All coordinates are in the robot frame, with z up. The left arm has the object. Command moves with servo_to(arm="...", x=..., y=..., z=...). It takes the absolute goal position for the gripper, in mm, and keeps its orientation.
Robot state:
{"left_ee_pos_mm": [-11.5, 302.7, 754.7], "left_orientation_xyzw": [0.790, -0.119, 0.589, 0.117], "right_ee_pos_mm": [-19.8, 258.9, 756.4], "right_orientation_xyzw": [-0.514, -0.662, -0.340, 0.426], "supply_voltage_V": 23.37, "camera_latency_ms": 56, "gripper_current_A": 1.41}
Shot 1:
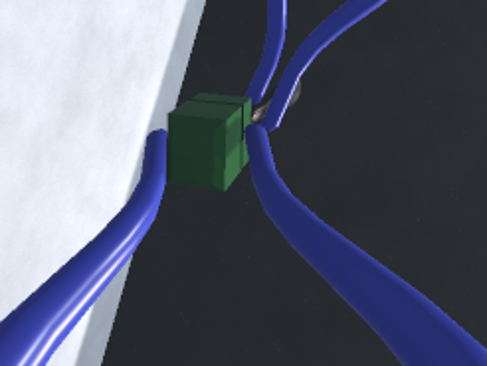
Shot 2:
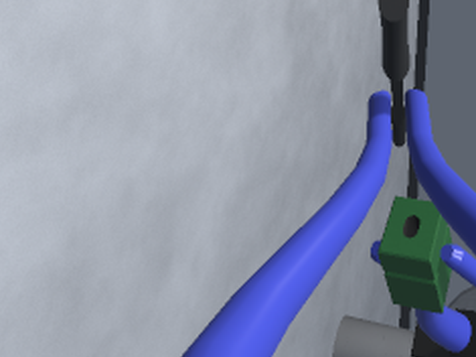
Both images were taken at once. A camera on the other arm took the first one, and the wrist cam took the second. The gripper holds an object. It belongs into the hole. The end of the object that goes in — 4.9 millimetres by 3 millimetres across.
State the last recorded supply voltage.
23.37 V
